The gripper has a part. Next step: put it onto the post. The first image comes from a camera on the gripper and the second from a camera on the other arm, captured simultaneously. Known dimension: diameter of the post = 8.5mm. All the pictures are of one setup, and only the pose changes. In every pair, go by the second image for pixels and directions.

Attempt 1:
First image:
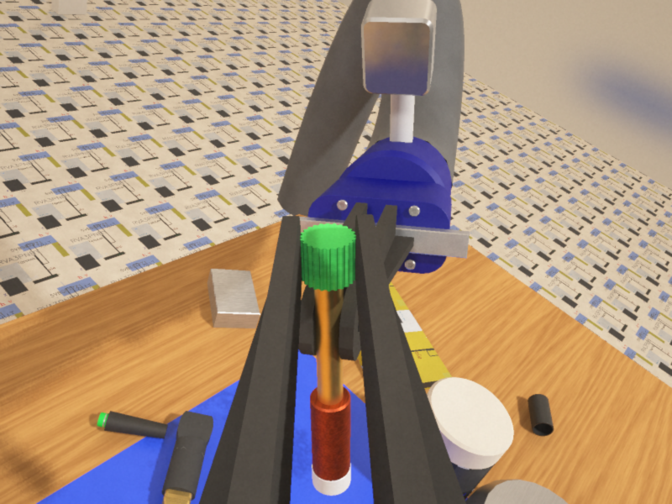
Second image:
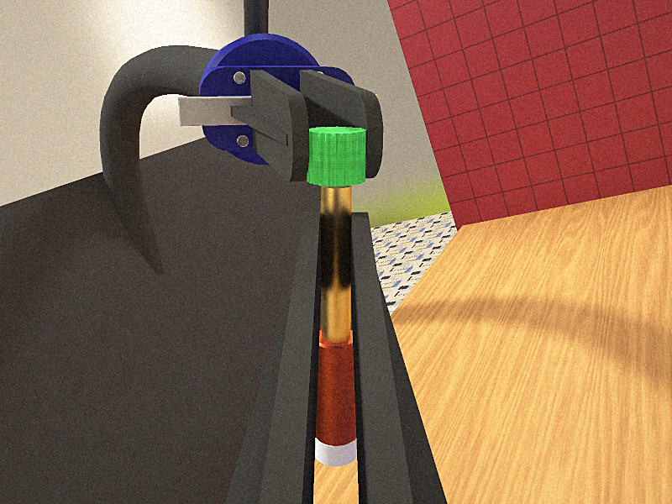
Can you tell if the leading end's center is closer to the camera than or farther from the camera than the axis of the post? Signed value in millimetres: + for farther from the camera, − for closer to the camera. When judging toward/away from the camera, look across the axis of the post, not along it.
0.0
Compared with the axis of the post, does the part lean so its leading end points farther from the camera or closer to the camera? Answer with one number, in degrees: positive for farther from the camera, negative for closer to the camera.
0
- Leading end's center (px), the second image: (335, 180)
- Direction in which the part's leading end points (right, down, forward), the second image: [0.00, 0.95, 0.31]
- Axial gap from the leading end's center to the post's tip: 1.3 mm

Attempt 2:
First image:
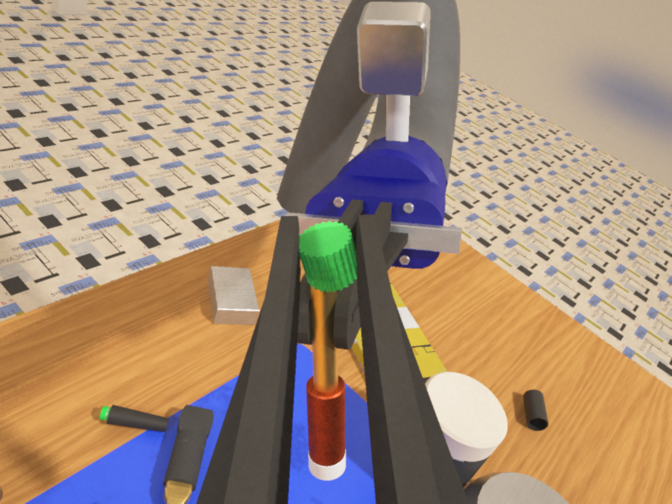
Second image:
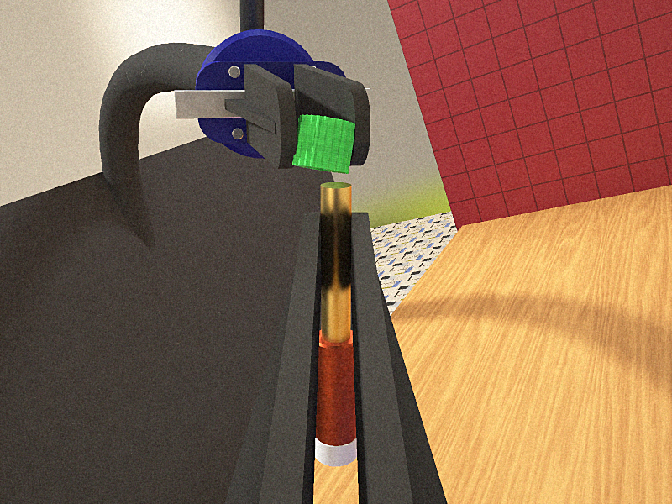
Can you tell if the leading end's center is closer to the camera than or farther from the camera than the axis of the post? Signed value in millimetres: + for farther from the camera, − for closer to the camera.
5.5
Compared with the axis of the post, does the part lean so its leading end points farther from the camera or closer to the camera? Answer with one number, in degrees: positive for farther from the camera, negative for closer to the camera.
-13
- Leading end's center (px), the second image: (320, 169)
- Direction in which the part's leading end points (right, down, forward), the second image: [-0.15, 0.98, 0.10]
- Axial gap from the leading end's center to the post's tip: 3.4 mm

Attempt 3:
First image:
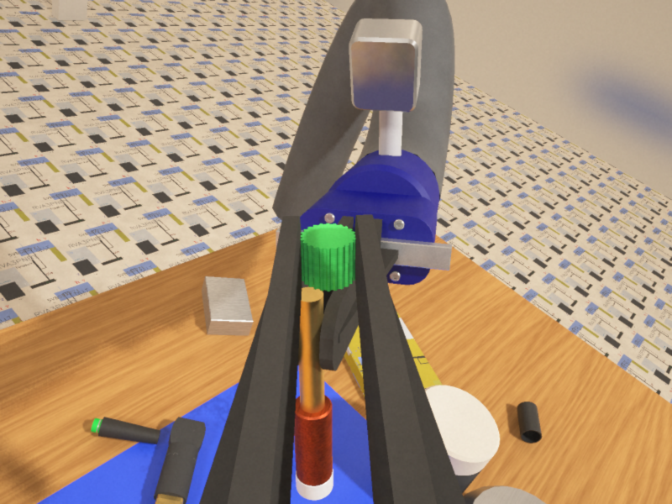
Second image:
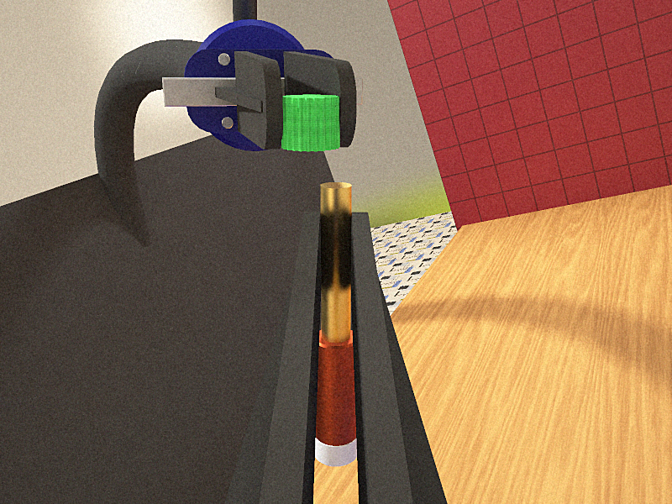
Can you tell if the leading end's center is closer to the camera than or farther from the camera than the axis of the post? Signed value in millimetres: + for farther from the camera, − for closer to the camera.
4.2
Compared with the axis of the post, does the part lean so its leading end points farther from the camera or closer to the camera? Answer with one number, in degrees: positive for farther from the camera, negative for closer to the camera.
0
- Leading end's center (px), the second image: (310, 147)
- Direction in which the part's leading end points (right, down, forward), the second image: [0.00, 0.95, 0.31]
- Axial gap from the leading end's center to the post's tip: 9.6 mm

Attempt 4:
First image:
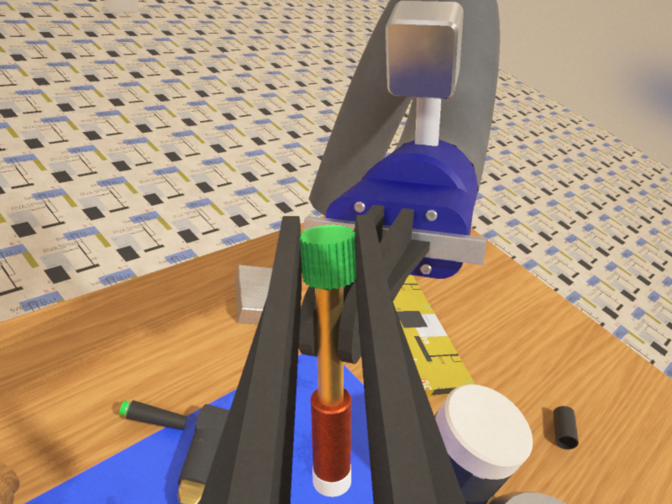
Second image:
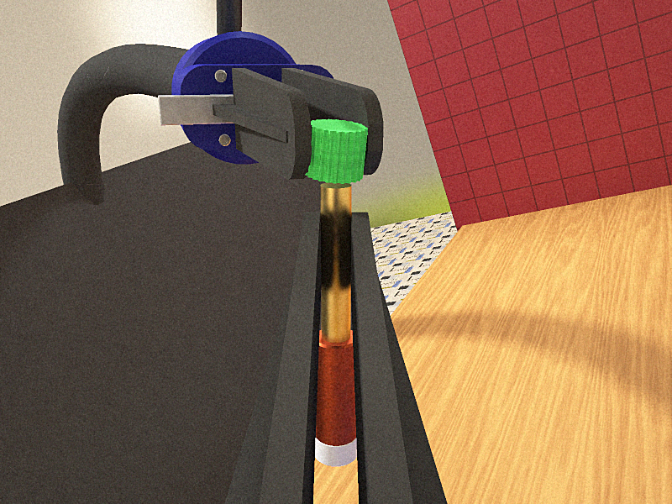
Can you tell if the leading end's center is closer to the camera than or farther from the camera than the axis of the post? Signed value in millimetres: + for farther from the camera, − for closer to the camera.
1.2
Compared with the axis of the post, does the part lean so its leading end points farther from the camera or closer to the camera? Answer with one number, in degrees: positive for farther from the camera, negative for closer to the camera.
5
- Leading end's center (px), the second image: (333, 174)
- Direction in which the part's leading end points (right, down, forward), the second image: [-0.09, 0.91, 0.40]
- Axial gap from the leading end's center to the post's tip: 2.6 mm

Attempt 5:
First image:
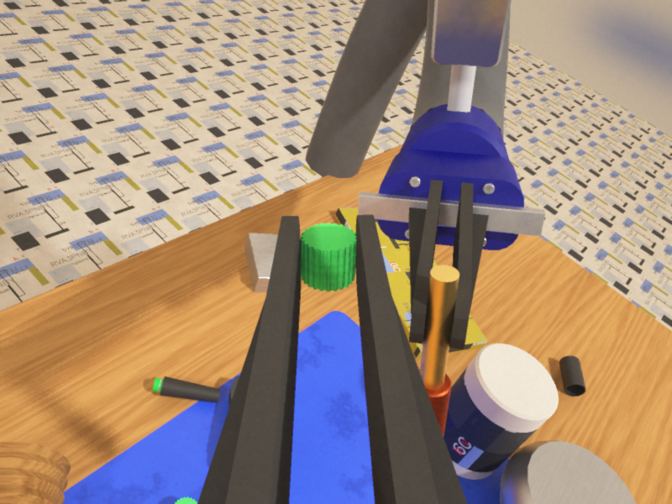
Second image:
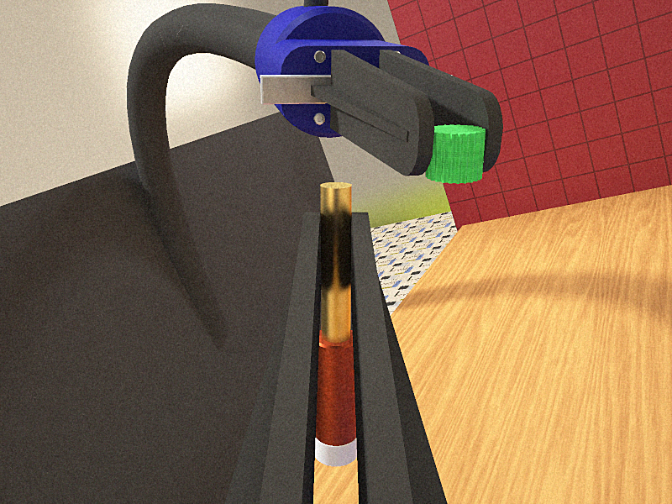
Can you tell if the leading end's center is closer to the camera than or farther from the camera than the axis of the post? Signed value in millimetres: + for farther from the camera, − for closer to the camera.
12.4
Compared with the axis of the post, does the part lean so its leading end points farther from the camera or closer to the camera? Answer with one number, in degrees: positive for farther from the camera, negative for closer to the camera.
3
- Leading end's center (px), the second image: (453, 176)
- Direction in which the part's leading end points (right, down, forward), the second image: [0.02, 0.93, 0.36]
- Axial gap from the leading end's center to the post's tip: 0.6 mm
